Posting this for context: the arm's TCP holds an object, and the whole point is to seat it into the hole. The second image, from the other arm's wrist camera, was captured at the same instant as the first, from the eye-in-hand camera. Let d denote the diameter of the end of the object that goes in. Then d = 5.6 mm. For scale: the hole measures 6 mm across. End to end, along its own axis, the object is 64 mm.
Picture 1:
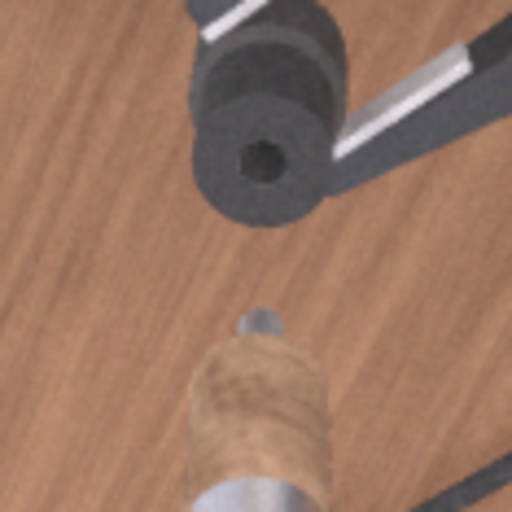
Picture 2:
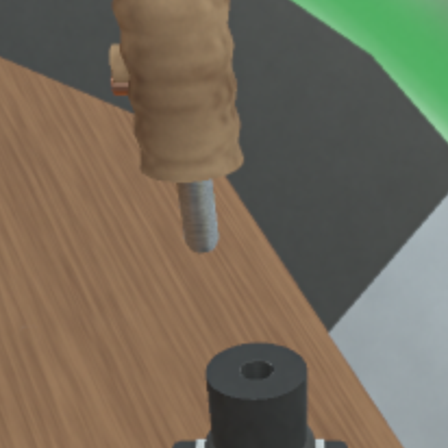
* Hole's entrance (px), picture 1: [263, 163]
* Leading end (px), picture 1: [261, 322]
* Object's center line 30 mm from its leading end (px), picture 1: [257, 482]
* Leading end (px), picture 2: [202, 247]
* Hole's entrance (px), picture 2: [256, 369]
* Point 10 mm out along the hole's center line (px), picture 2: [254, 320]
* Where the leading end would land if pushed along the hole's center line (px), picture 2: [212, 353]
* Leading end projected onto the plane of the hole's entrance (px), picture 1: [267, 233]

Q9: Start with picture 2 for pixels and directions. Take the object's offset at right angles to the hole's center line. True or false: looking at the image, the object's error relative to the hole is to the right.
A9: False

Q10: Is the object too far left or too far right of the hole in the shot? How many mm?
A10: Left, 7.7 mm

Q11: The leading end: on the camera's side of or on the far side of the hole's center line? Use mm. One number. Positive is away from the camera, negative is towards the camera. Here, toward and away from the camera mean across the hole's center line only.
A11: 6.0

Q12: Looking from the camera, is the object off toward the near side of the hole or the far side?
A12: Far side

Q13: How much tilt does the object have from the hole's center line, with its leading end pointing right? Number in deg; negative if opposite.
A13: 2

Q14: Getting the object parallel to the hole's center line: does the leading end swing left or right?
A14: Left
